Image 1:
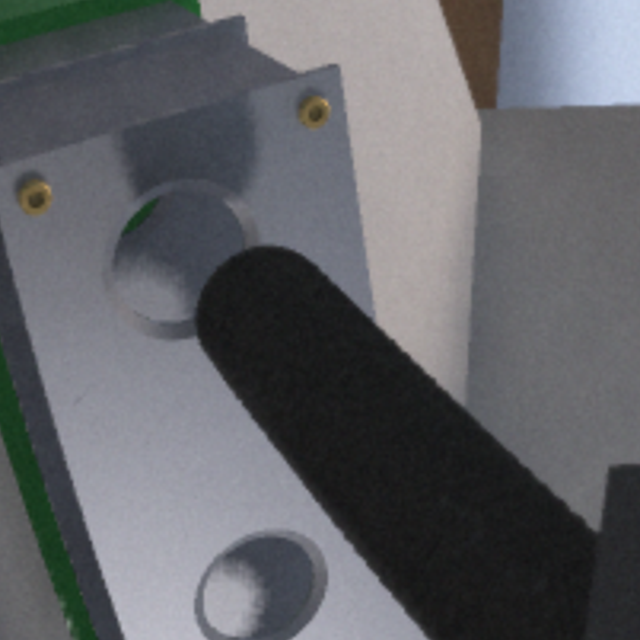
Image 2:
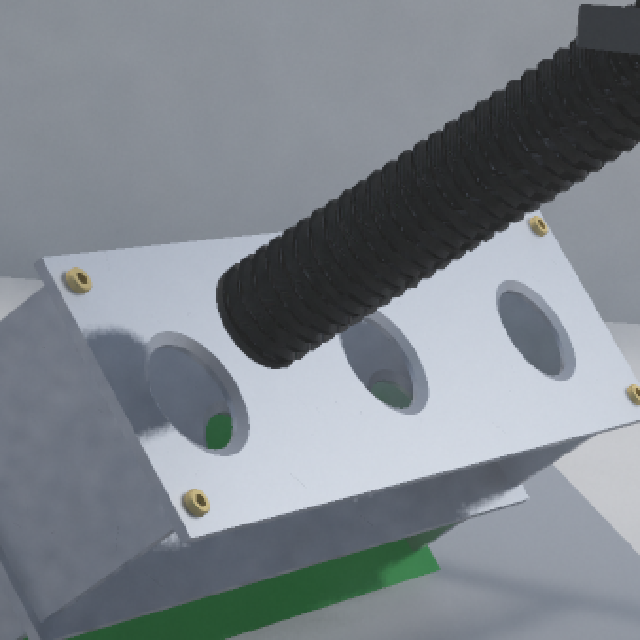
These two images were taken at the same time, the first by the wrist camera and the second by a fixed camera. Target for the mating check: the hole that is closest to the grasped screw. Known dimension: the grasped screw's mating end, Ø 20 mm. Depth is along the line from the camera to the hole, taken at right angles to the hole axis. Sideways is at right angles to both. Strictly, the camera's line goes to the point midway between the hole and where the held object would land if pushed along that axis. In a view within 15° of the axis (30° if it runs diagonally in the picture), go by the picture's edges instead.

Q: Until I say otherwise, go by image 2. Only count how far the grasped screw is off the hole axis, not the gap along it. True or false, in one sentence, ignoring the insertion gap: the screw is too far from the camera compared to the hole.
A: True, it is too far from the camera.

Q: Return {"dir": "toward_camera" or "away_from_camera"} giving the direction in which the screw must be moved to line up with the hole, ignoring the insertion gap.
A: {"dir": "toward_camera"}

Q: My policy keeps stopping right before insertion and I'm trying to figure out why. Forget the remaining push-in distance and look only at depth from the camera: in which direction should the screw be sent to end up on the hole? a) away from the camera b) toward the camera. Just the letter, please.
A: b

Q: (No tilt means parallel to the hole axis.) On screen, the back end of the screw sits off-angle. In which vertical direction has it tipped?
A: Down

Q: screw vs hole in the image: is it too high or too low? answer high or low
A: high
